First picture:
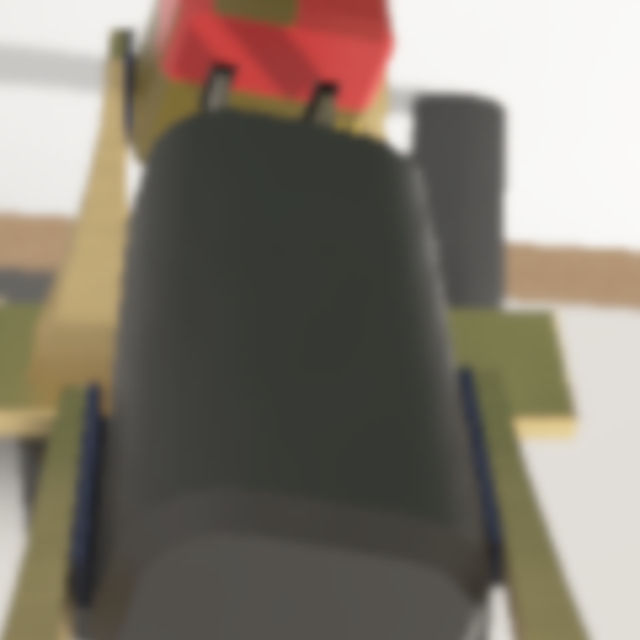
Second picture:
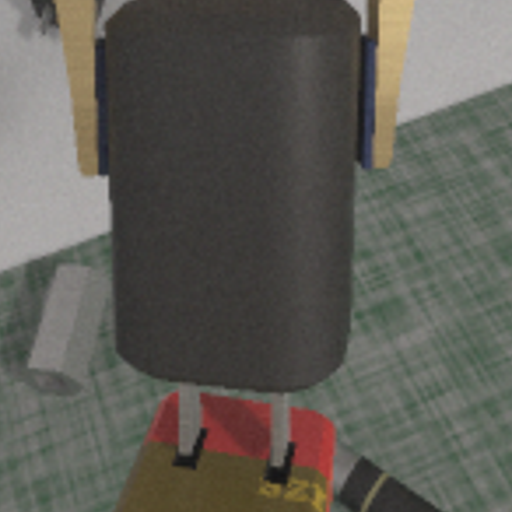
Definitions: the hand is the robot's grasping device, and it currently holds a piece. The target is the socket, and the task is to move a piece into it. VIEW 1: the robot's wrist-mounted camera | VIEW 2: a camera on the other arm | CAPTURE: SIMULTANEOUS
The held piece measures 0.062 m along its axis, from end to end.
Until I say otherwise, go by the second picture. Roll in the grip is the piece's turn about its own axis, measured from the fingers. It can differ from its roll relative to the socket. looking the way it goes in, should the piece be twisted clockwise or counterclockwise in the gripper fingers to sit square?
counterclockwise

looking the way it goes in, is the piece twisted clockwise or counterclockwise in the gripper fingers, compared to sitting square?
clockwise

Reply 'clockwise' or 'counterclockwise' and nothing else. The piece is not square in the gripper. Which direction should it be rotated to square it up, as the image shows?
counterclockwise

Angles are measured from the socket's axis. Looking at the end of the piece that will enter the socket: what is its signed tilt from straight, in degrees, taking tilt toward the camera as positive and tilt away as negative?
8°

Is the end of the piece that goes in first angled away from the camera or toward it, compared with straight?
toward

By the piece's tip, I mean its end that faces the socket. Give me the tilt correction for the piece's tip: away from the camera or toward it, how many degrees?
Away from the camera, 8°
